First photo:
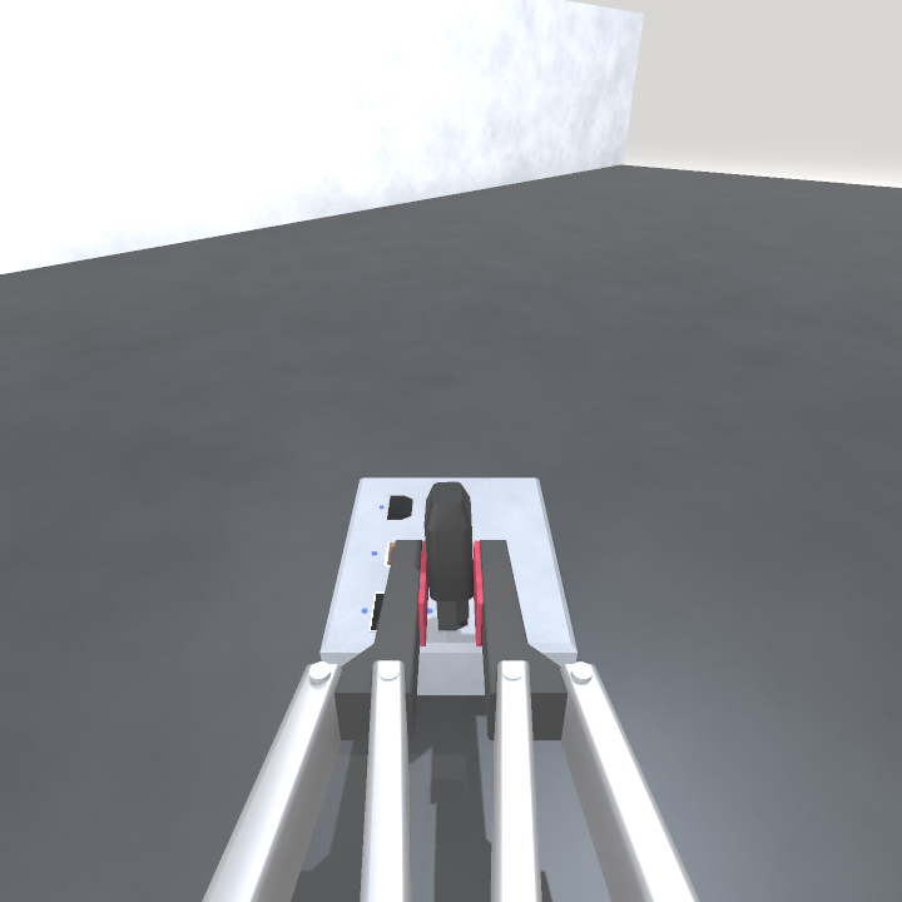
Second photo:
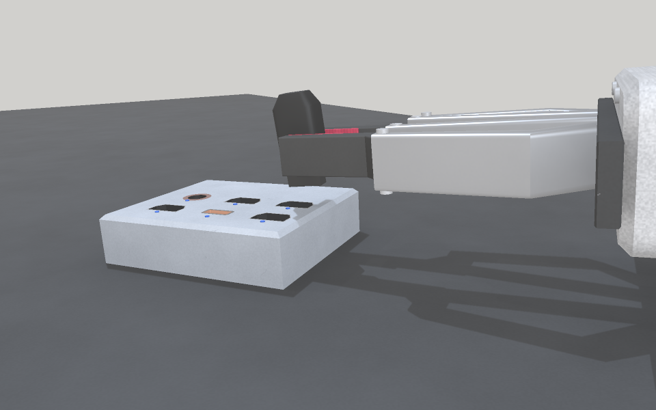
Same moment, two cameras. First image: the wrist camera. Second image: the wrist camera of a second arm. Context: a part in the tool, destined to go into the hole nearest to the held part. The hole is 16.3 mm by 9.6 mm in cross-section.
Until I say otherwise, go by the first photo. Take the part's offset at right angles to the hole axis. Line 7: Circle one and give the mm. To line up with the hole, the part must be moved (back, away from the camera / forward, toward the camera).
Back, away from the camera, 7.4 mm

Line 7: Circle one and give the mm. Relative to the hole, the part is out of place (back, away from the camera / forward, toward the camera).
Forward, toward the camera, 7.4 mm

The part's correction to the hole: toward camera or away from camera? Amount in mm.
Away from camera, 7.4 mm.

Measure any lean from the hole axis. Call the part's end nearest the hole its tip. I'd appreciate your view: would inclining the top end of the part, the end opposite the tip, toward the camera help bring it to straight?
Yes

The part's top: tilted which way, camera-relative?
Away from the camera.

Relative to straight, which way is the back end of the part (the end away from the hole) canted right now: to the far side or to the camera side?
Far side

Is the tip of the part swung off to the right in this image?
Yes.
